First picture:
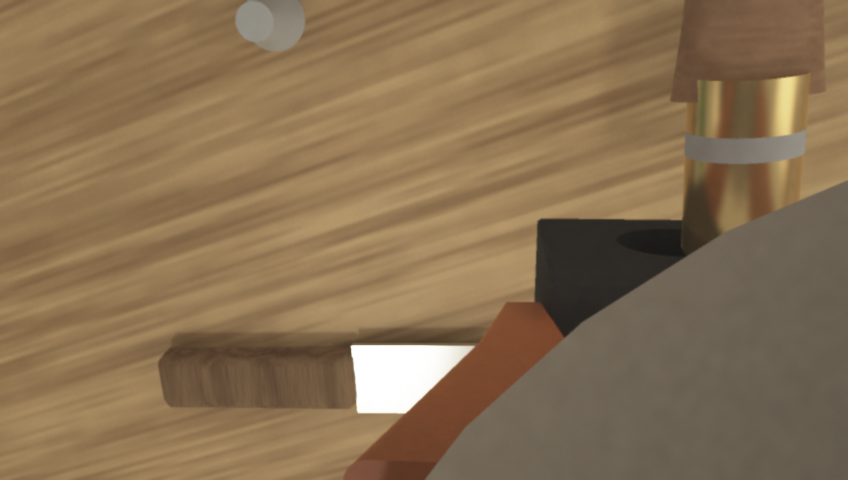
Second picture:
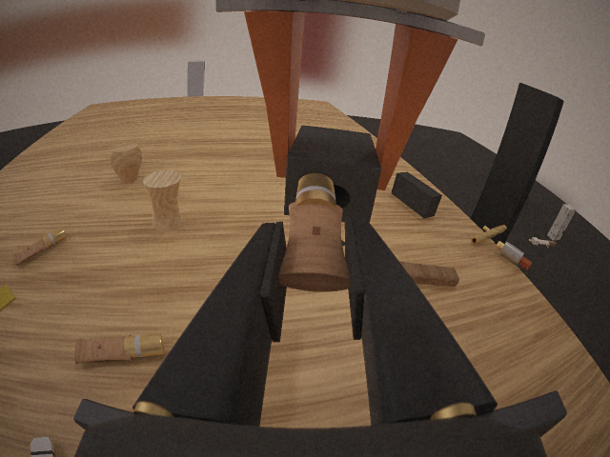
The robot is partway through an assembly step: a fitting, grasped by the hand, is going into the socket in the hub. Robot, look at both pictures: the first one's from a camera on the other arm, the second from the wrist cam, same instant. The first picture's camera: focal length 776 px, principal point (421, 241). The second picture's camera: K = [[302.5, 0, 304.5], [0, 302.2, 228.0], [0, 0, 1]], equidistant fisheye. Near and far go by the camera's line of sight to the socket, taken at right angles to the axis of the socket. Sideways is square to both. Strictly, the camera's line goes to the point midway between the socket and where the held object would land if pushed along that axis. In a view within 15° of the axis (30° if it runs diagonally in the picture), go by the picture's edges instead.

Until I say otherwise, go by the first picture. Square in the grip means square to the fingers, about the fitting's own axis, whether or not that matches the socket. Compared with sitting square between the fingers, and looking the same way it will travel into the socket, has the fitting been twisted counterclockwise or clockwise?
clockwise
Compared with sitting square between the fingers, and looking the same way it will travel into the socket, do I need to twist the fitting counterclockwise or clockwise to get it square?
counterclockwise
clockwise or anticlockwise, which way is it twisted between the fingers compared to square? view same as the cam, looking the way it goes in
clockwise
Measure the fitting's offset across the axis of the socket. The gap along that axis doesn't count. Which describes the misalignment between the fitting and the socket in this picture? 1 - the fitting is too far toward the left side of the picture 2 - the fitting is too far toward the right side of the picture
2
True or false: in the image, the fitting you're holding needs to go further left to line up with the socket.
True
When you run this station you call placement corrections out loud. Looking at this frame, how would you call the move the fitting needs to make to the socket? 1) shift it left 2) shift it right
1
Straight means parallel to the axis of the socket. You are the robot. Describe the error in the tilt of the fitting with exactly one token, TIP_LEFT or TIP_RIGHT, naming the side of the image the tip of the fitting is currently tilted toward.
TIP_RIGHT
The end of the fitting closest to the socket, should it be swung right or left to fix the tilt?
It should be swung left.
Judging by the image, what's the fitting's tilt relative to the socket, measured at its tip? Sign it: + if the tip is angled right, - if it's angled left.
3.0°
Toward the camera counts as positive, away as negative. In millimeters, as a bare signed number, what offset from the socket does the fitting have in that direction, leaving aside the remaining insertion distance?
4
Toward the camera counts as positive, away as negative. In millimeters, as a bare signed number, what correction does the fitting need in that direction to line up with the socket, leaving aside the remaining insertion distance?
-4
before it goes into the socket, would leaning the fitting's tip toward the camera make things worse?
no
